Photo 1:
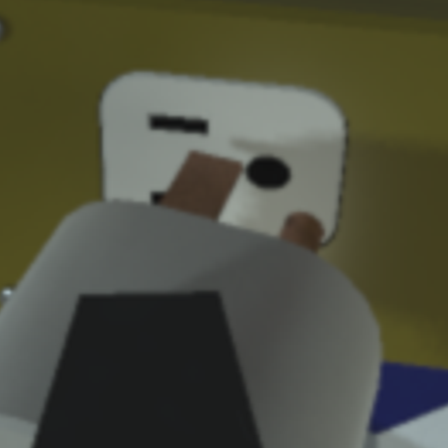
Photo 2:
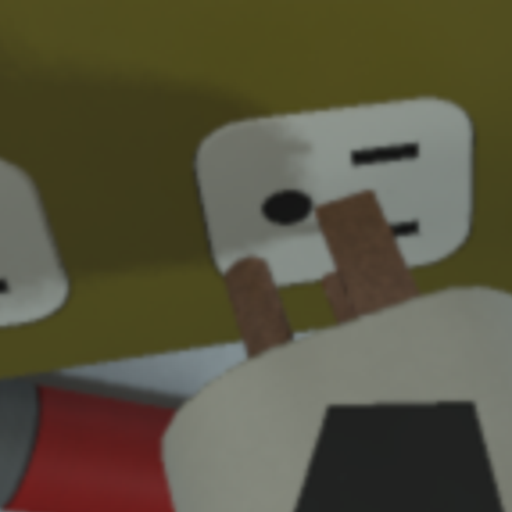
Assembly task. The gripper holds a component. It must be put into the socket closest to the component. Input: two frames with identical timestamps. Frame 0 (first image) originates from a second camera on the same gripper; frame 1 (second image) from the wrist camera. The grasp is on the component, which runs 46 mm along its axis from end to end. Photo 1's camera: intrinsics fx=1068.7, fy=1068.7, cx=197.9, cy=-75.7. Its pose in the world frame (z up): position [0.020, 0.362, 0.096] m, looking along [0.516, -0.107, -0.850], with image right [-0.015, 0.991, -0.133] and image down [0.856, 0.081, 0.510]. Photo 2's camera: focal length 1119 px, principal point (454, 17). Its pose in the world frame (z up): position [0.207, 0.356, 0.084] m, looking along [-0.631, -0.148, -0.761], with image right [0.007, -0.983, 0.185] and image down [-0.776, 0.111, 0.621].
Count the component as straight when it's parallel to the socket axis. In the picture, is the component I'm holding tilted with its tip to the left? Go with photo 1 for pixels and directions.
No

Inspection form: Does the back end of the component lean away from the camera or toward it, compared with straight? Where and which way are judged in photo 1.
The back end leans 5° toward the camera.

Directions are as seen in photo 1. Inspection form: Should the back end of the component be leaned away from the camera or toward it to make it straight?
The back end should be leaned 5° away from the camera.

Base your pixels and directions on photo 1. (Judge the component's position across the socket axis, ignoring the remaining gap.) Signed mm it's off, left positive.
-5 mm

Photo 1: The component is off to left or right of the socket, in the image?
Right

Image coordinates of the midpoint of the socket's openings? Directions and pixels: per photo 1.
(220, 167)

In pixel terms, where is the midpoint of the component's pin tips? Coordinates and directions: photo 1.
(256, 212)

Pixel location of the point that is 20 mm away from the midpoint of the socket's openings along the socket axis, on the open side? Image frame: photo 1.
(198, 299)

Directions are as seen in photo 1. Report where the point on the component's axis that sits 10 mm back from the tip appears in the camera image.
(230, 270)

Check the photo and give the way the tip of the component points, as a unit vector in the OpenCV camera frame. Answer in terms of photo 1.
[0.34, -0.40, 0.85]

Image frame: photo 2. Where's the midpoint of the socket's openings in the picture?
(340, 200)

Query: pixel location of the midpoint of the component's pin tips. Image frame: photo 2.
(299, 250)

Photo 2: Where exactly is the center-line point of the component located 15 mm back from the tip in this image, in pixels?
(345, 372)

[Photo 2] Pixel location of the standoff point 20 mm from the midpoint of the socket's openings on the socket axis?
(363, 353)

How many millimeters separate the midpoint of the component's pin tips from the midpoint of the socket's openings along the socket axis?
6 mm

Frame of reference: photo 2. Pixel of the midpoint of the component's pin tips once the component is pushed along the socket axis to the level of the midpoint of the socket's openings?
(294, 204)

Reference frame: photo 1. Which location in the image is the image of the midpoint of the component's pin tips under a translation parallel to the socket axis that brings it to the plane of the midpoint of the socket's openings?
(261, 174)

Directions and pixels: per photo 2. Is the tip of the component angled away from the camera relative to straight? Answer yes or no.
no
